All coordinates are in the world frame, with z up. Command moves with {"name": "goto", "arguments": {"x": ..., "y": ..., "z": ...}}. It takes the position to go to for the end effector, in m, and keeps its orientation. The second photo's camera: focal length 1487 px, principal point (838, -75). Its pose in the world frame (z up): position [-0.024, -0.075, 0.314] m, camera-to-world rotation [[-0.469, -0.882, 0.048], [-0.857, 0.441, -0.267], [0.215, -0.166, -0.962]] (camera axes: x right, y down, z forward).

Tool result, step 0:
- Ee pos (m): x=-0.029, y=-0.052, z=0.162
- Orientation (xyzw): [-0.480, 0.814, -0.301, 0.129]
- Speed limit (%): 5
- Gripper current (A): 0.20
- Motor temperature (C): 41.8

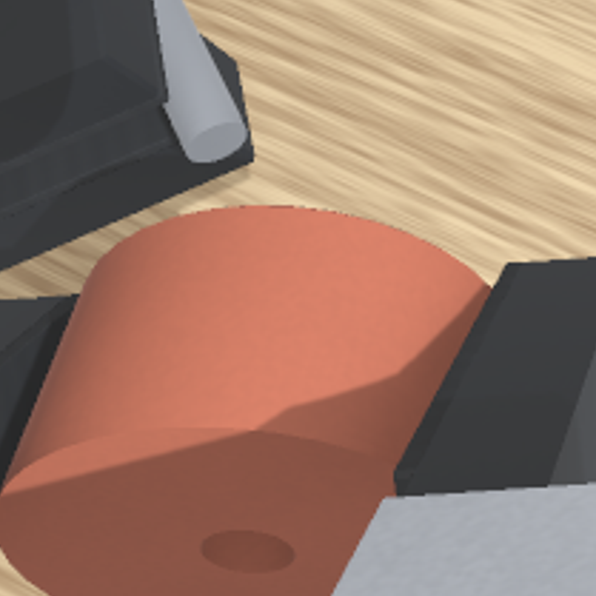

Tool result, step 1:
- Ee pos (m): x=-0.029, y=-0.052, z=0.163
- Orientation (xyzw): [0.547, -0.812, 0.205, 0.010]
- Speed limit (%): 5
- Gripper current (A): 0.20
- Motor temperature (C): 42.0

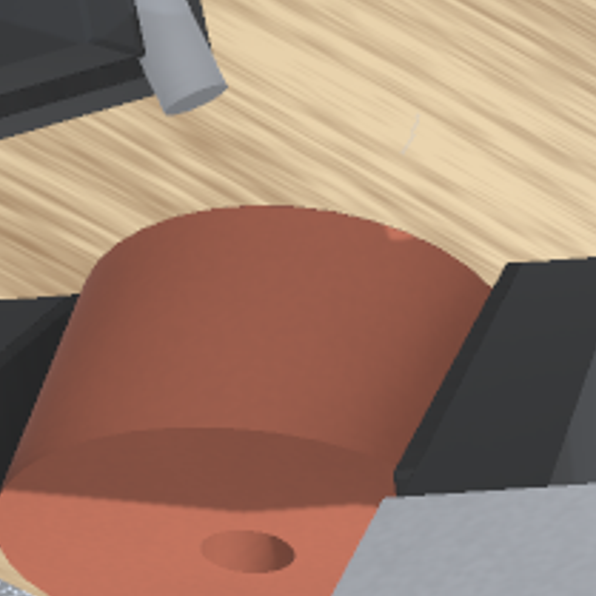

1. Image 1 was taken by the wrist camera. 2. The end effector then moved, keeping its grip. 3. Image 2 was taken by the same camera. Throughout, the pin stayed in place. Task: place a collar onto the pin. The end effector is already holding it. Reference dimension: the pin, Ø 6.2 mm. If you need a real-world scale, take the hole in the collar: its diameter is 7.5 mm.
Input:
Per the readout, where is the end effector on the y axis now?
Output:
-0.052 m

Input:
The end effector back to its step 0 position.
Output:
{"name": "goto", "arguments": {"x": -0.029, "y": -0.052, "z": 0.162}}
